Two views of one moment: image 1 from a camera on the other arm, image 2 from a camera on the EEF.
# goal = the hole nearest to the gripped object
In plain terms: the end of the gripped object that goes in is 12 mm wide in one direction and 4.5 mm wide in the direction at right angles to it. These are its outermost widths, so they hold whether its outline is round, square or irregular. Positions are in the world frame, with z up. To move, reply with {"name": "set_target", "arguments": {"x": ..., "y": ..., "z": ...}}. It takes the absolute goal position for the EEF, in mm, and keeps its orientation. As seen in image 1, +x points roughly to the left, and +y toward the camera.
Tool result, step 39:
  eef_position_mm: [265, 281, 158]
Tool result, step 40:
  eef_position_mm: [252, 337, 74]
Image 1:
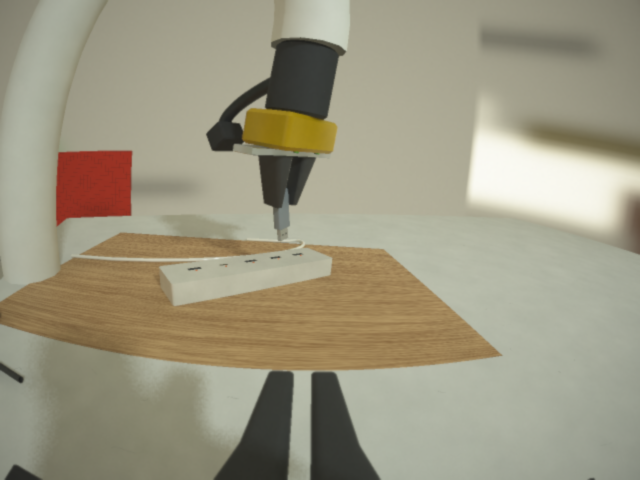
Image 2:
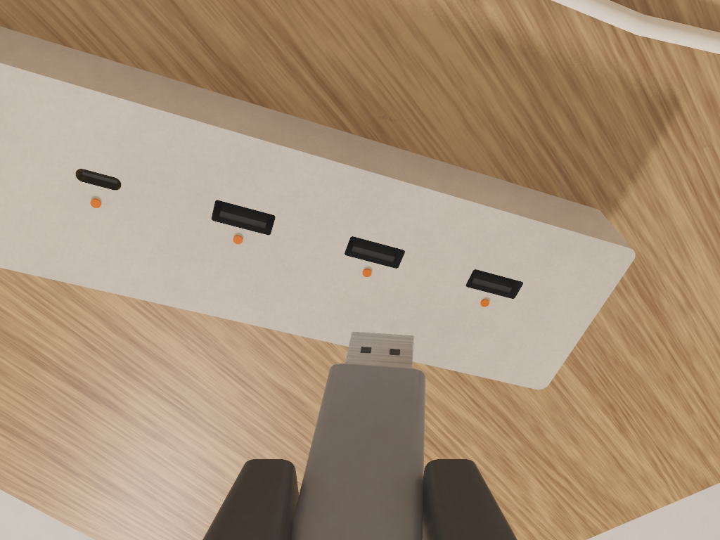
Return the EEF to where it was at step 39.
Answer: {"name": "set_target", "arguments": {"x": 265, "y": 281, "z": 158}}

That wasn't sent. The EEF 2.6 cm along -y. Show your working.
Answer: Now at [252, 337, 74]
Move by [0, -26, 0]
x: 252 + 0 = 252
y: 337 - 26 = 311
z: 74 + 0 = 74
Answer: {"name": "set_target", "arguments": {"x": 252, "y": 311, "z": 74}}
